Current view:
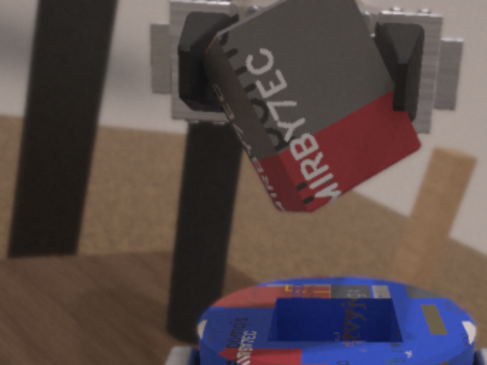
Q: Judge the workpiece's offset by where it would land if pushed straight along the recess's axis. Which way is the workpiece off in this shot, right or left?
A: It's off to the right.

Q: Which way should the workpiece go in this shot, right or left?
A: It should go left.

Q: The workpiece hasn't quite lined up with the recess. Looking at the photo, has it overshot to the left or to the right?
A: It has overshot to the right.

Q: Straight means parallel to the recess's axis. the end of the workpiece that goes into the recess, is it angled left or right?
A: right

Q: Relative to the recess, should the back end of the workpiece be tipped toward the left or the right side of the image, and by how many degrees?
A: Toward the right side, 28 degrees

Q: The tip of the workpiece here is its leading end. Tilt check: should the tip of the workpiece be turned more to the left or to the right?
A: left
